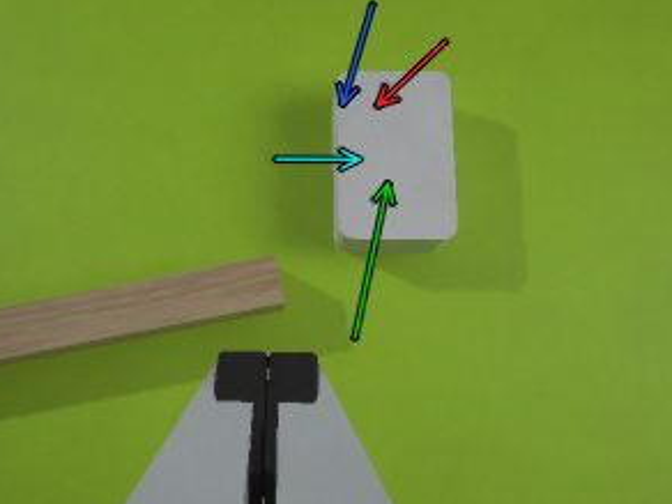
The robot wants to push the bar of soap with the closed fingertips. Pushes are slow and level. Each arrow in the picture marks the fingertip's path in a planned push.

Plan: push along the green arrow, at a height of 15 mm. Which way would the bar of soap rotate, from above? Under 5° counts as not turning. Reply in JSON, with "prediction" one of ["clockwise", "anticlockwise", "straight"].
{"prediction": "straight"}
